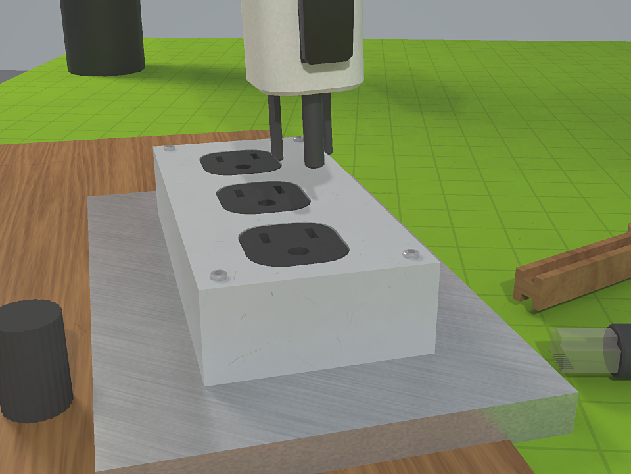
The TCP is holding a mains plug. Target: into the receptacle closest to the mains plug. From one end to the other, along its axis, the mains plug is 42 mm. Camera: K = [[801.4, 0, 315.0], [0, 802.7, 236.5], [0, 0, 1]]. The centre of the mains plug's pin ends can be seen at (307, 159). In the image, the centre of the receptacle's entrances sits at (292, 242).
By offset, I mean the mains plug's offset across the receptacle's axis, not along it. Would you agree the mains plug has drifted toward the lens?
Yes

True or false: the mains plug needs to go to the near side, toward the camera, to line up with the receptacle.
False

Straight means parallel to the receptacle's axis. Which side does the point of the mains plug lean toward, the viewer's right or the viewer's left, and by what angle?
The viewer's right, 2°

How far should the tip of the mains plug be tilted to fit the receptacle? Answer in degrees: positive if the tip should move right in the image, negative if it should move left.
-2°

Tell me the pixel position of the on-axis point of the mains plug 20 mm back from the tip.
(303, 78)

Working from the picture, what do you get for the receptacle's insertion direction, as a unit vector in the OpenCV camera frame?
[0.00, 0.93, 0.37]

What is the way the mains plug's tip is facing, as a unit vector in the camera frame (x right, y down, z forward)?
[0.04, 0.93, 0.37]

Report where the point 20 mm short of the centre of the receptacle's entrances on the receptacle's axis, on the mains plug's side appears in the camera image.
(292, 168)

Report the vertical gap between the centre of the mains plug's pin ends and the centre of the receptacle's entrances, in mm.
23.2 mm

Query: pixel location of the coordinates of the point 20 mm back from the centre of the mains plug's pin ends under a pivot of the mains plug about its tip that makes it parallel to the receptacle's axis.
(307, 78)

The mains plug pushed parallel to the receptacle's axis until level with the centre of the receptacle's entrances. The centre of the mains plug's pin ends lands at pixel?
(308, 247)
